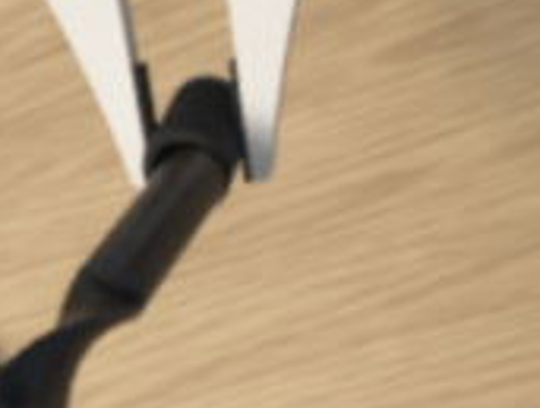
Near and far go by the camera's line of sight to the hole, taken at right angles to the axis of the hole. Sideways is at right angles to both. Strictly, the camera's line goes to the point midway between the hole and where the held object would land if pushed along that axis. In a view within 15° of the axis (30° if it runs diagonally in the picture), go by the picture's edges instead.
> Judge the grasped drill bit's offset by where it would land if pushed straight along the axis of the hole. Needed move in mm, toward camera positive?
-1.1 mm
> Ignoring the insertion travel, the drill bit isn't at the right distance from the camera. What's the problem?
It's too close to the camera.
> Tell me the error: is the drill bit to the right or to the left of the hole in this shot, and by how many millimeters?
To the right, 1.8 millimeters
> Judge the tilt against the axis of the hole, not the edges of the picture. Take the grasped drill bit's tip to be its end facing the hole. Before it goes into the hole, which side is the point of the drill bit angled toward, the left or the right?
It's angled toward the right.
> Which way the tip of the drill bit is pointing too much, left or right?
It points too much to the right.
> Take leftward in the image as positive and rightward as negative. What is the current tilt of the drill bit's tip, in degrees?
-7°
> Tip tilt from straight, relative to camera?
5° toward the camera.
